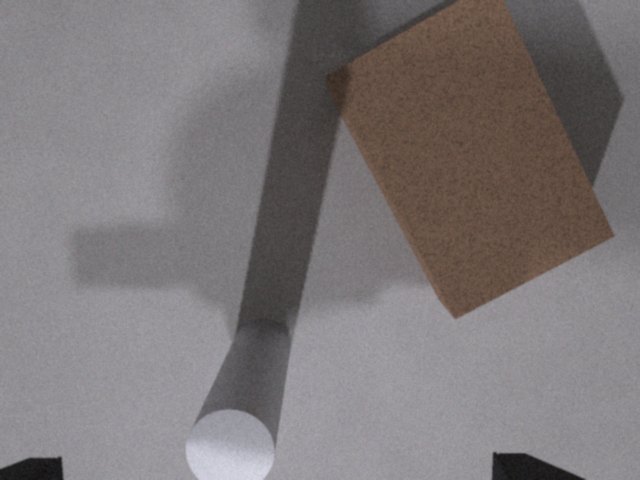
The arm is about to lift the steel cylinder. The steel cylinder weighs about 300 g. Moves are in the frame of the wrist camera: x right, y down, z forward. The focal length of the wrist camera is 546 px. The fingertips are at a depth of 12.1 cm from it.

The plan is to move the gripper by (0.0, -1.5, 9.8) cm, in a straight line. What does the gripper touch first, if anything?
The steel cylinder
